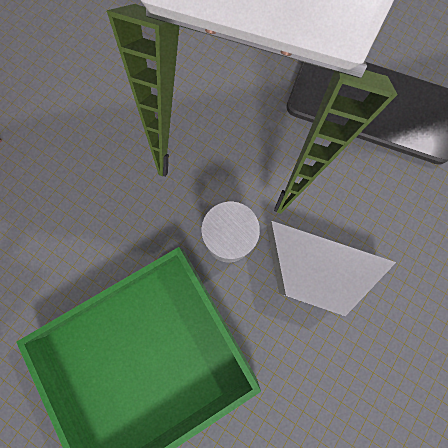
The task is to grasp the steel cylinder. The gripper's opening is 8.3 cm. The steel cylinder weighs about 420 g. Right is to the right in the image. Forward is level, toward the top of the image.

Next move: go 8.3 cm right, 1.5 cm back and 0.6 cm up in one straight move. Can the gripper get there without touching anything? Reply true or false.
true
